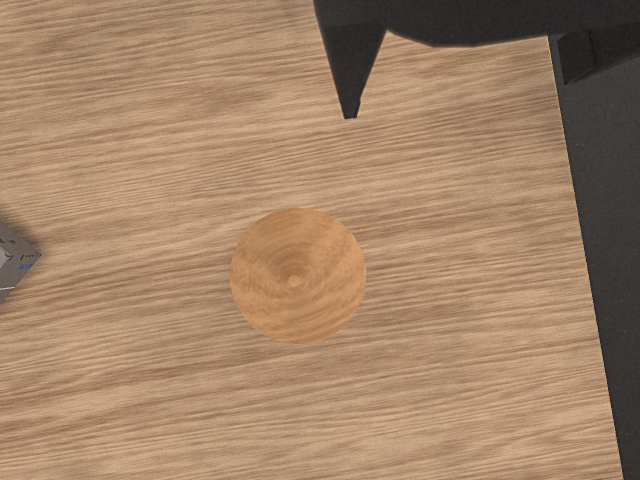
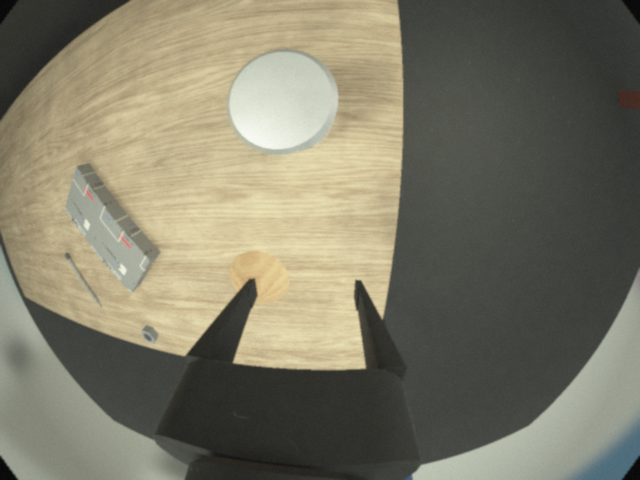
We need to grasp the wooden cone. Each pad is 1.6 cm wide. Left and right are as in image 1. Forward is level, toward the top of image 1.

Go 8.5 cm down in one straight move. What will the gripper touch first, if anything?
Nothing
